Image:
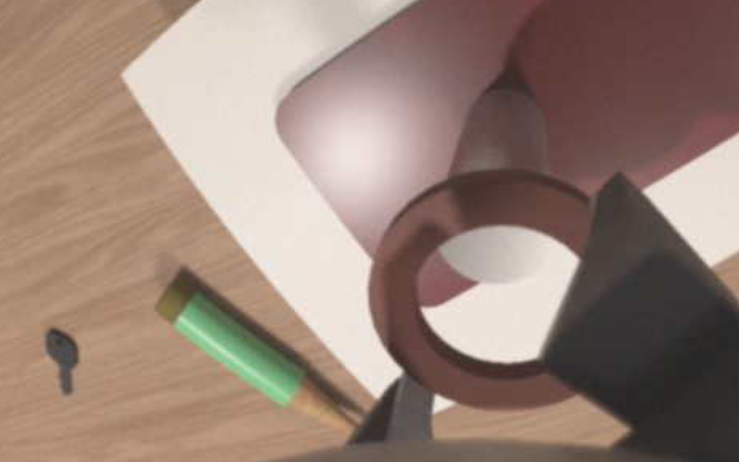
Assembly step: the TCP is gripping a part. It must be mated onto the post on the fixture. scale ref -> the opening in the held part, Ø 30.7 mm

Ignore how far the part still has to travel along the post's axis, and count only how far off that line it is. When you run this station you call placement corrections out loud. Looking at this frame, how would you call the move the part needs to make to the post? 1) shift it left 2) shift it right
1

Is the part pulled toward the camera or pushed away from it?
pushed
